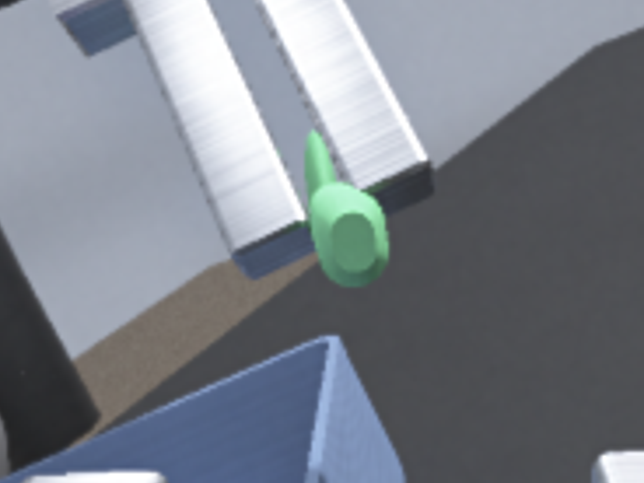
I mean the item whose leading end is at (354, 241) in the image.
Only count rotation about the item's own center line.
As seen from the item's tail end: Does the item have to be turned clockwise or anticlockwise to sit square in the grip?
clockwise

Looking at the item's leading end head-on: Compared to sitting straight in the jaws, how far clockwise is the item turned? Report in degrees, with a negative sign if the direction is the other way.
17

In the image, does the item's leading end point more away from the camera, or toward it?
toward
